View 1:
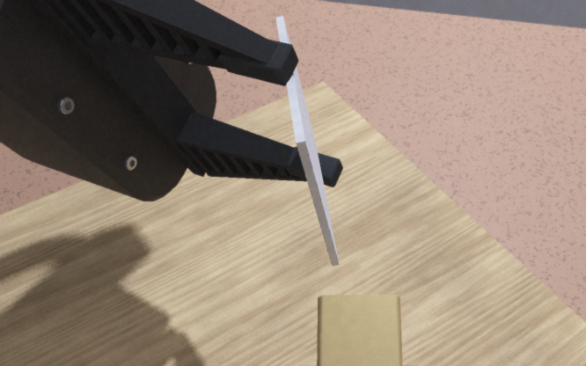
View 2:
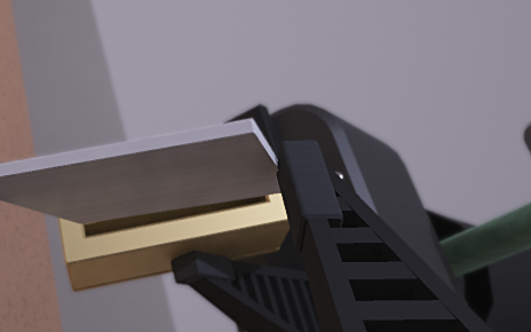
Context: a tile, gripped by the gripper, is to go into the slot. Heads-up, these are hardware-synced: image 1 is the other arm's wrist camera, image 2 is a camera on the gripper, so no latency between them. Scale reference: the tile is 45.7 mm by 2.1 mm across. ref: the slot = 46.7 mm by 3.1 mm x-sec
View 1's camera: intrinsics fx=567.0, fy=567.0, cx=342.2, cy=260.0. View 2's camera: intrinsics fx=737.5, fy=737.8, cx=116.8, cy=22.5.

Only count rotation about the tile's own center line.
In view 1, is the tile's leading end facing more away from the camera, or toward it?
toward
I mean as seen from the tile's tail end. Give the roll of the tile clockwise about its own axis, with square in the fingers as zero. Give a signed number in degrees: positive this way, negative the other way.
-6
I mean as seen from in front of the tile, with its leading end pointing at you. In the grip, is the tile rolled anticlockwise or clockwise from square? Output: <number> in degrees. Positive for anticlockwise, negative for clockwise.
-6
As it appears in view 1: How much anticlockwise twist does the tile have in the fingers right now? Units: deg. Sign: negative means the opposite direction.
-6
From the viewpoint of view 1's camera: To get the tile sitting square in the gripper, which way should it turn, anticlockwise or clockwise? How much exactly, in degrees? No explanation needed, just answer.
anticlockwise, 6°
